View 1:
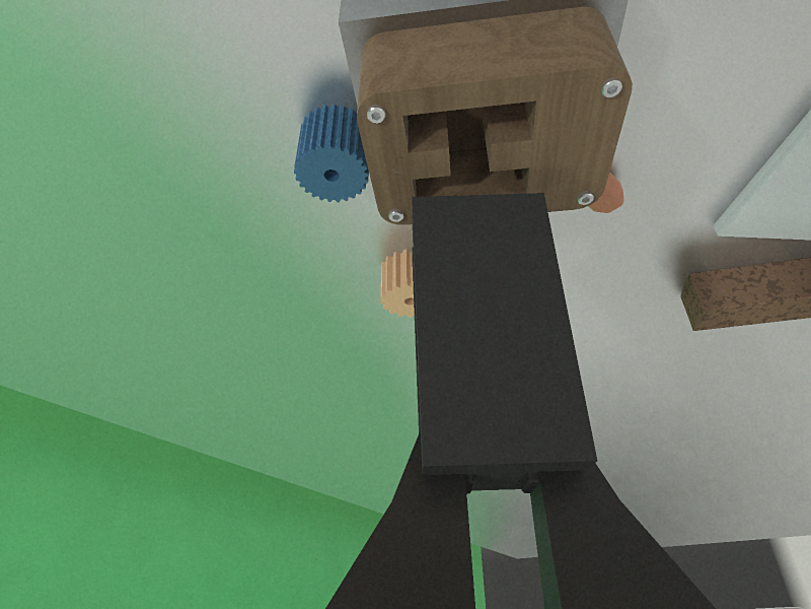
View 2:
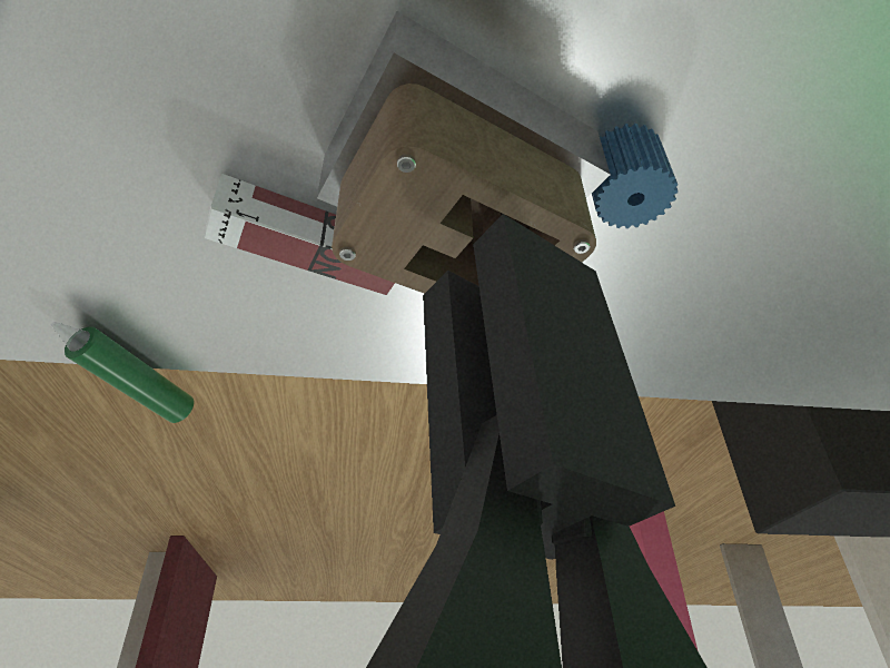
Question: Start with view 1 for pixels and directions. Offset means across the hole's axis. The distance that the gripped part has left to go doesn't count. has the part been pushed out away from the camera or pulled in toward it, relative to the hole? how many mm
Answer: pushed out away from the camera, 10.3 mm

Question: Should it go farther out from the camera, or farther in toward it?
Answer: Farther in toward the camera, 10.3 mm.

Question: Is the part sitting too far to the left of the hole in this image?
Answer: Yes

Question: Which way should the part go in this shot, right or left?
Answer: It should go right.

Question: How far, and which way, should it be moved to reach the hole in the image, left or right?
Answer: 1.8 mm right

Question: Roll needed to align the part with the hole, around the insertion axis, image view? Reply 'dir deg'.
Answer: ccw 6

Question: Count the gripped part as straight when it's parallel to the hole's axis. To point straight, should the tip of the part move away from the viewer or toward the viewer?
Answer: away
